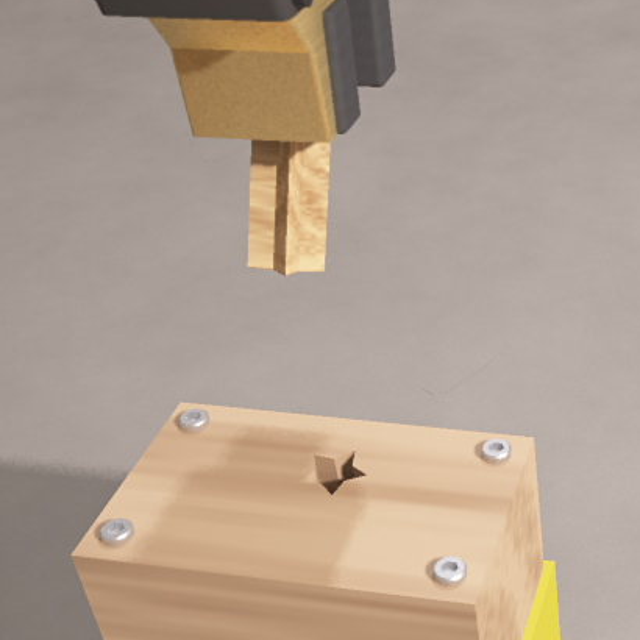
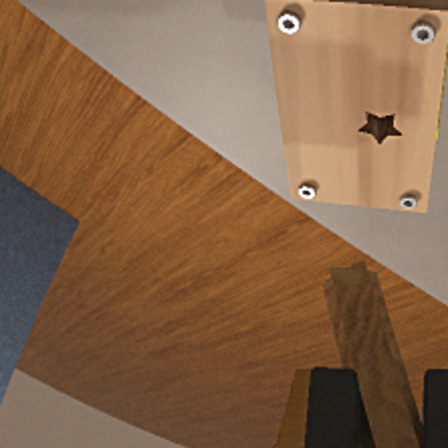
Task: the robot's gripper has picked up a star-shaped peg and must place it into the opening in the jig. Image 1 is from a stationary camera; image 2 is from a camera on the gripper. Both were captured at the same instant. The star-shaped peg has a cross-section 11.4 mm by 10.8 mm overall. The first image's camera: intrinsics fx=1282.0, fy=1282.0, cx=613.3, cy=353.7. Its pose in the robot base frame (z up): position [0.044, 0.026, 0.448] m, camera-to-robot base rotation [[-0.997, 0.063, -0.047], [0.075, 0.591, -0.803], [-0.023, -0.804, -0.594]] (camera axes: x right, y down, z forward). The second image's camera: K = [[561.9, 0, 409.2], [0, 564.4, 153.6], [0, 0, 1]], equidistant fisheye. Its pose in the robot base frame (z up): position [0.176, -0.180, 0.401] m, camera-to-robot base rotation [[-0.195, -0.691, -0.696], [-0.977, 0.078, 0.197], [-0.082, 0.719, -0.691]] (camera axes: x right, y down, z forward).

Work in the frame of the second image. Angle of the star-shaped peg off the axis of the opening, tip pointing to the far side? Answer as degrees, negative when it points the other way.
-2
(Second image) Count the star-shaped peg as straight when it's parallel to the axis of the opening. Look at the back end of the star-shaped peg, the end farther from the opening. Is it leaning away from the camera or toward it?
Away
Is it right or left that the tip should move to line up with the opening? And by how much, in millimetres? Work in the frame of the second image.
1.3 mm right
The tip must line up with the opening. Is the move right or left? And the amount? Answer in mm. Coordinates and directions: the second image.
1.3 mm right
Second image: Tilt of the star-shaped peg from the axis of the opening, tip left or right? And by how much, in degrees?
21 degrees left
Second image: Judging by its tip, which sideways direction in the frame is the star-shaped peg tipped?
Left
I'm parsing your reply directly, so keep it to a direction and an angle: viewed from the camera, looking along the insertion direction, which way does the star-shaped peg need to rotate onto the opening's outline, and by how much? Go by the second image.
clockwise 3°
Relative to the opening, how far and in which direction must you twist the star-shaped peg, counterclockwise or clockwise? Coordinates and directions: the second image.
Twist it 3° clockwise.
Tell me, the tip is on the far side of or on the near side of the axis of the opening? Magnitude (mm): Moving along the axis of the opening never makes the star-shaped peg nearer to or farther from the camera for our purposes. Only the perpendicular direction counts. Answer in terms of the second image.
0.0 mm
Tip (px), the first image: [286, 267]
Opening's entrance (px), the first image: [333, 471]
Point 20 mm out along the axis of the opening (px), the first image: [315, 381]
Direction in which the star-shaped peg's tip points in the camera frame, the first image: [-0.11, 0.95, 0.28]
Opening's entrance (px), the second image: [380, 127]
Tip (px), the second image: [348, 273]
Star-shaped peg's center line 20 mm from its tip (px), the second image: [373, 365]
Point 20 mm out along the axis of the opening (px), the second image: [369, 187]
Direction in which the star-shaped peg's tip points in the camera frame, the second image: [-0.28, -0.75, 0.60]
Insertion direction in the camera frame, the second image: [0.08, -0.72, 0.69]
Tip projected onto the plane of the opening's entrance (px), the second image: [374, 126]
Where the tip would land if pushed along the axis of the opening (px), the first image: [329, 476]
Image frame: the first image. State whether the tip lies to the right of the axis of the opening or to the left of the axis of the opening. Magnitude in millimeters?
0.8 mm left
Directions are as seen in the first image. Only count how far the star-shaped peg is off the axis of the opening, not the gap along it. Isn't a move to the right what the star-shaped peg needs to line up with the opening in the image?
Yes
